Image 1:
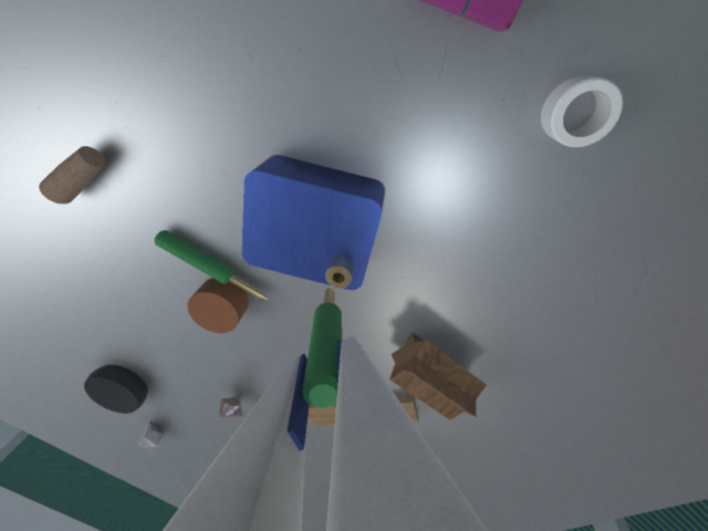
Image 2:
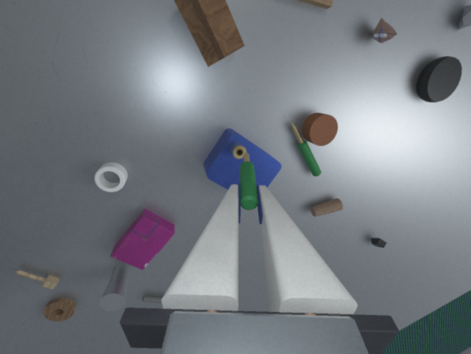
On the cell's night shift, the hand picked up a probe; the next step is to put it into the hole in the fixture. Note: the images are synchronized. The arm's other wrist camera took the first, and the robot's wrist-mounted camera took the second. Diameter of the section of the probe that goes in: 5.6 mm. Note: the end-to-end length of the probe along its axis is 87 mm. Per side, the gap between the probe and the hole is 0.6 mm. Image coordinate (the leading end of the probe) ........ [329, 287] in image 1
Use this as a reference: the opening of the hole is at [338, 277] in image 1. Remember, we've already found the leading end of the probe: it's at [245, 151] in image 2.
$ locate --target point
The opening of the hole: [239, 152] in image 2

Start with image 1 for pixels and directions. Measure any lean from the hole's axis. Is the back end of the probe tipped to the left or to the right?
right

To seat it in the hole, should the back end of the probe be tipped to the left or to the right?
left

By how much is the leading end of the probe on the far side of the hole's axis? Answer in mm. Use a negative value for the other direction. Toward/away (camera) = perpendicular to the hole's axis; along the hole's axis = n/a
5

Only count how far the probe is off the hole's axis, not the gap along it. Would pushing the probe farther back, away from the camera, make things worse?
Yes

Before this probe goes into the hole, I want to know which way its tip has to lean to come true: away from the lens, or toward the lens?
Toward the lens

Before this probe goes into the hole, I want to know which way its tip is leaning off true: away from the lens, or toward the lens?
Away from the lens
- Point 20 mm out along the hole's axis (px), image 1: [331, 300]
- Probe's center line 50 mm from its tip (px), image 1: [326, 334]
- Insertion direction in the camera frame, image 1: [0.13, -0.52, 0.84]
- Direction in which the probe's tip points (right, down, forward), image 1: [-0.05, -0.31, 0.95]
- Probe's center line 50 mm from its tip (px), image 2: [247, 177]
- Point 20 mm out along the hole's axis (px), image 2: [245, 158]
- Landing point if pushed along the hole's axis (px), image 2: [244, 150]
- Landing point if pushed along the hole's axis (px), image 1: [331, 282]

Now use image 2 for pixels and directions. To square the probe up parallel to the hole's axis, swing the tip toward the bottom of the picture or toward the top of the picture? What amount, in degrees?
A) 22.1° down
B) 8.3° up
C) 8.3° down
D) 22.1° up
C

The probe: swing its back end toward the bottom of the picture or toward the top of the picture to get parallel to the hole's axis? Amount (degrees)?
Up, 8.3°
